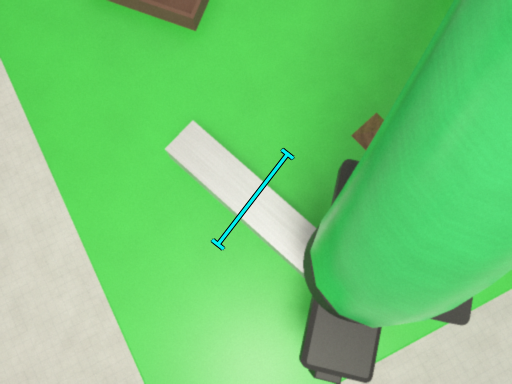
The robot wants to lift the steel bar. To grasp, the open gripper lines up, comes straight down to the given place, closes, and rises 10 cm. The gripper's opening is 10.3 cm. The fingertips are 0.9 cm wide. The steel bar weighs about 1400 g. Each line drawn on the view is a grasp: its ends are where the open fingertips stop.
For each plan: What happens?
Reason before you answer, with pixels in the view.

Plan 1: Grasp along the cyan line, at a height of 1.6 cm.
Open fingertips: [217, 244] and [287, 154]
Way in: clear.
The fingers overlap it by 1.3 cm from their tips.
Width at the pads: 3.6 cm
Once gripped, the pads press on it about 5° from head-on.
Weight: about 1400 g
Center of mass: [250, 201], 0.1 cm horizontally from the middle of where it's gripped
The pads can hold that.
Answer: It's held firmly, and lifts cleanly.
